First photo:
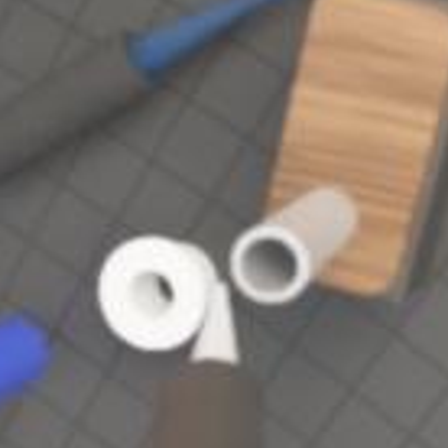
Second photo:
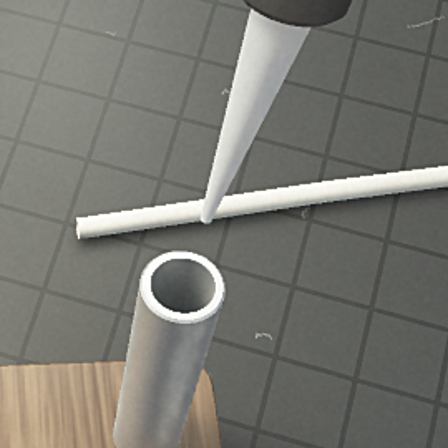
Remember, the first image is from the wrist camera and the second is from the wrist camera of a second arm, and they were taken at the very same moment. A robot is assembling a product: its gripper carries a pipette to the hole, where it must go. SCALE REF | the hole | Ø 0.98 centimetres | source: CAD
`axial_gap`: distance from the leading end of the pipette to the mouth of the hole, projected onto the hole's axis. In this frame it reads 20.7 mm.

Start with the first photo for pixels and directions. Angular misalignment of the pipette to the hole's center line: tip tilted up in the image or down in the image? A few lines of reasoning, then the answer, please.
Tip at (220, 287)
30 mm back along its center line: (212, 392)
If it were straight, that would be at (156, 339)
The difference has a component of 54.3 px down in the image
At about 7.85 px/mm, that's 54.3 / 7.85 = 6.9 mm
Its tail end leans asin(6.9 / 30) = 13° that way, so its tip points up in the image
=> up
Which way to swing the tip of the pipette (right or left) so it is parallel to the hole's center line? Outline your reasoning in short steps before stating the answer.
Tip at (220, 287)
30 mm back along its center line: (212, 392)
If it were straight, that would be at (156, 339)
The difference has a component of 50.9 px right
At about 7.96 px/mm, that's 50.9 / 7.96 = 6.4 mm
Its tail end leans asin(6.4 / 30) = 12° that way, so its tip points left
=> right
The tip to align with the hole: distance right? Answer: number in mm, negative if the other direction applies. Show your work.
Tip at (220, 287), hole at (269, 265)
Gap along the axis ≈ 20.7 mm
Pushed straight in, it lands at (253, 261)
Its miss has a component of 16.1 px left
Scale that way ≈ 6.11 px/mm
Offset = 16.1 / 6.11 = 2.6 mm
=> 2.6
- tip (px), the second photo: (205, 219)
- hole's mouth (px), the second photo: (182, 285)
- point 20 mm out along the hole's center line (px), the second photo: (202, 206)
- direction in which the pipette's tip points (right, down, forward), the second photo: [-0.15, 0.68, 0.72]
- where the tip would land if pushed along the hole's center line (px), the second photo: (185, 300)
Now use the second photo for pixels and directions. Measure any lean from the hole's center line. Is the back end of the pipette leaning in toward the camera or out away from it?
away
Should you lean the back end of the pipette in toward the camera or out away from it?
toward
